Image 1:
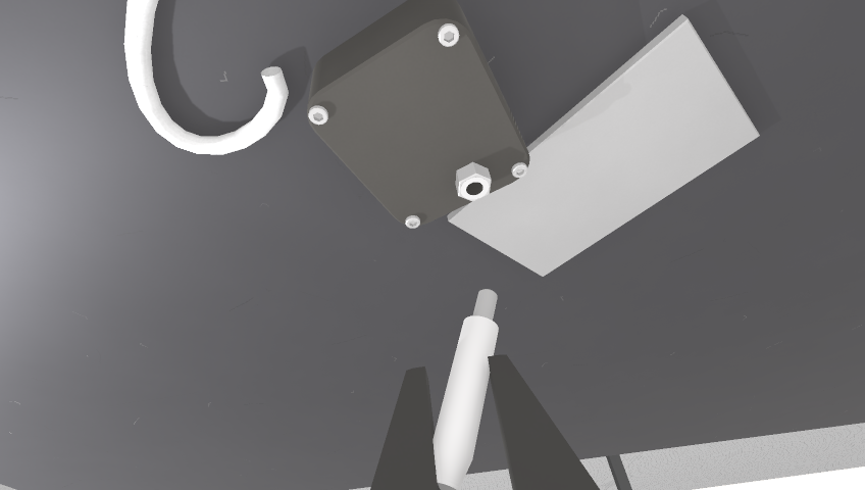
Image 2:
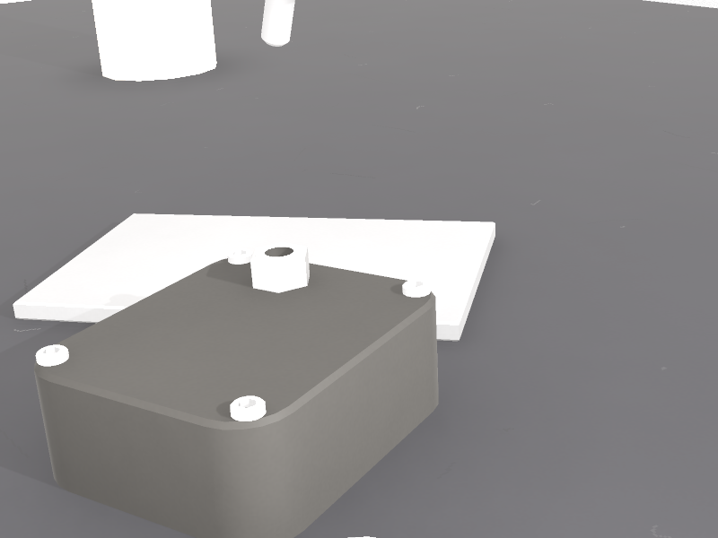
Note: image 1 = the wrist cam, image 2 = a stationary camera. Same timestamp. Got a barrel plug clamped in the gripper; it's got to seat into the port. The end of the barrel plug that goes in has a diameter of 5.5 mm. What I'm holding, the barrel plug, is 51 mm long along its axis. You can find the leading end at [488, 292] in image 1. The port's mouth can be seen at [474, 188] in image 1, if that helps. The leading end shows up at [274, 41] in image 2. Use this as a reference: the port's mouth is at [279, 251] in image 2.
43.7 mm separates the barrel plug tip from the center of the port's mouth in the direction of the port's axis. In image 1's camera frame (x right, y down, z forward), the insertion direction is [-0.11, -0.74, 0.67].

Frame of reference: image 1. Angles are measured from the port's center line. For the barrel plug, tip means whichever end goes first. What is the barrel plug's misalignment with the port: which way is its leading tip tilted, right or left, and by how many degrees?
Right, 22 degrees

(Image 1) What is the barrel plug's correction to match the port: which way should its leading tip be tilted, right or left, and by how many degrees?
Left, 22 degrees

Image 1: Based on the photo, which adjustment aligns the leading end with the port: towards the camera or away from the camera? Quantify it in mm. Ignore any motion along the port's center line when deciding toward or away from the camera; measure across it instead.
Towards, 0.5 mm
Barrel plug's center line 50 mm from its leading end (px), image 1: [445, 479]
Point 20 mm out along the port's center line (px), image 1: [485, 229]
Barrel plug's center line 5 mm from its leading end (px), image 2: [277, 17]
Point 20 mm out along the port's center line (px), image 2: [270, 159]
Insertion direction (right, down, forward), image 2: [0.05, 0.93, 0.36]
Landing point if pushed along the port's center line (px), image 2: [292, 255]
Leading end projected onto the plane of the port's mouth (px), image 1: [464, 192]

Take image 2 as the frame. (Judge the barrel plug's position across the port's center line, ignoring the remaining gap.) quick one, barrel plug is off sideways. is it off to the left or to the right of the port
to the right

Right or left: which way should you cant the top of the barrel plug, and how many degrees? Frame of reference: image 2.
Left, 11 degrees
